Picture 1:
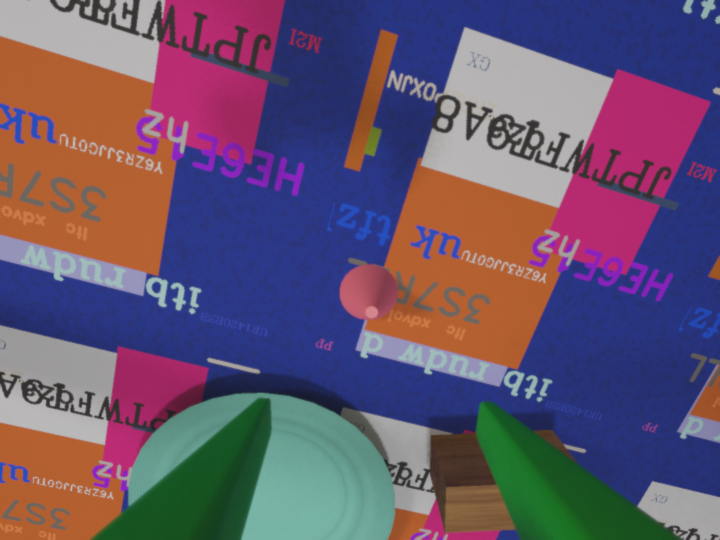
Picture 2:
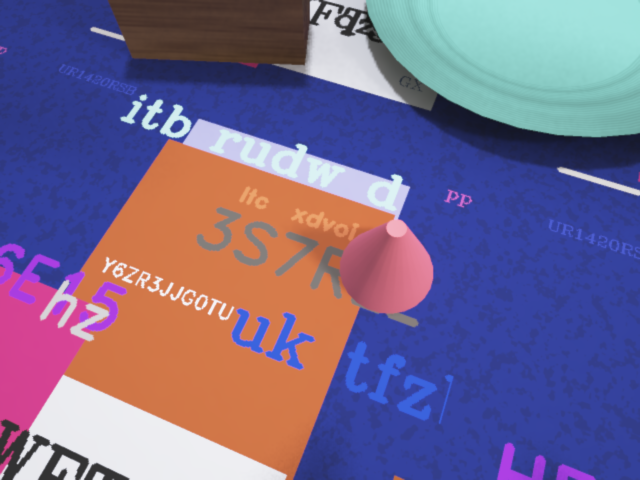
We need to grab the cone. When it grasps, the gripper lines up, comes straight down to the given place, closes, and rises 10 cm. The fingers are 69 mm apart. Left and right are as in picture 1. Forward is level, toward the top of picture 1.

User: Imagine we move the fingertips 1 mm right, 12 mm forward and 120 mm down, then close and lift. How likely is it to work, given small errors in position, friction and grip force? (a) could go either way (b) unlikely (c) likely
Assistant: b

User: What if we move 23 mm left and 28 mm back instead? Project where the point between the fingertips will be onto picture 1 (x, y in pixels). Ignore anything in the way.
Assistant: (309, 485)

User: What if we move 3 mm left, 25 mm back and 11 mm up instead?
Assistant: (367, 506)

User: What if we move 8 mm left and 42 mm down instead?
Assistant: (350, 356)

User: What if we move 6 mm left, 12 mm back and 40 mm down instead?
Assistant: (356, 382)
